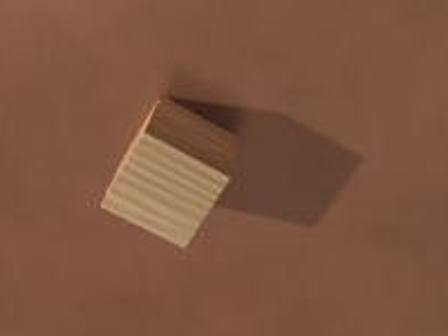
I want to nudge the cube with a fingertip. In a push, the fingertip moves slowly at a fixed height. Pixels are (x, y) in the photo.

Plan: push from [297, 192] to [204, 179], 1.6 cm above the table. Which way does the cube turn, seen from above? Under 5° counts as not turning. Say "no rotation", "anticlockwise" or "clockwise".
no rotation
